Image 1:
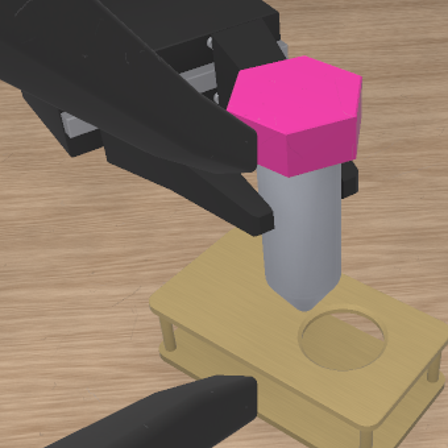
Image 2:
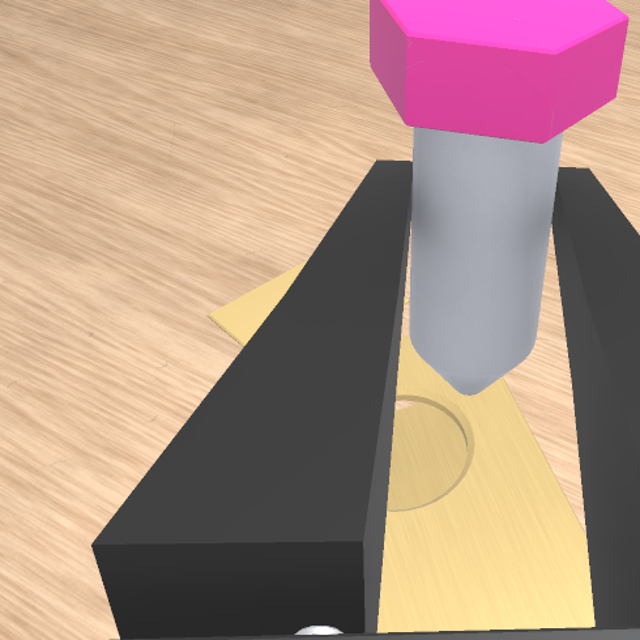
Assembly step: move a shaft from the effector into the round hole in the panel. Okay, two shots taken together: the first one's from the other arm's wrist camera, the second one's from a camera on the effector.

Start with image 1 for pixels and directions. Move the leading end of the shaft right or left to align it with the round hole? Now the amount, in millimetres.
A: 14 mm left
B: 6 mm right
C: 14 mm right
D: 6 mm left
C
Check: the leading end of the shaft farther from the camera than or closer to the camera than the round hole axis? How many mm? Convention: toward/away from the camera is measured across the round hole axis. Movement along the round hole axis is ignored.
closer, 6 mm
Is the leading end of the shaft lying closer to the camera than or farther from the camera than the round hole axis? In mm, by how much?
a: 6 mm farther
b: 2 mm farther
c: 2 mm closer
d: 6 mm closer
d
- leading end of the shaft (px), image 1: (304,304)
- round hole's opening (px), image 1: (342,335)
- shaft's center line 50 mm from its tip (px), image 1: (300,199)
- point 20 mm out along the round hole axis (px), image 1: (342,300)
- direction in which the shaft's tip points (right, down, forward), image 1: [0.00, 0.73, 0.69]
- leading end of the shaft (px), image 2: (469,383)
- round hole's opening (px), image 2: (400,443)
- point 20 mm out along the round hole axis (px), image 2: (401,385)
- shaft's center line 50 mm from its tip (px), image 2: (483,200)
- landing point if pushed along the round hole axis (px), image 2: (463,454)
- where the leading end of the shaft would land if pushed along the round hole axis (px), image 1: (306,347)
